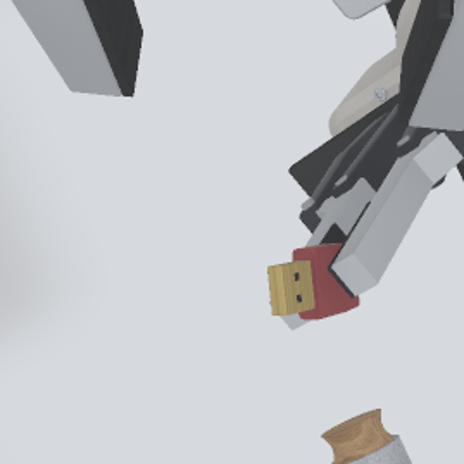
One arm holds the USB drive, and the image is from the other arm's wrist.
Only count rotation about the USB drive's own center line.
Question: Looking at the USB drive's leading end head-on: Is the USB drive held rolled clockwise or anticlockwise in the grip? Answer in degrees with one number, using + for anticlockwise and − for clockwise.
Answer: -22.6
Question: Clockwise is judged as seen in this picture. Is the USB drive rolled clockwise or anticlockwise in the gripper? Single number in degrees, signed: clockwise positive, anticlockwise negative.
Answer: 22.6
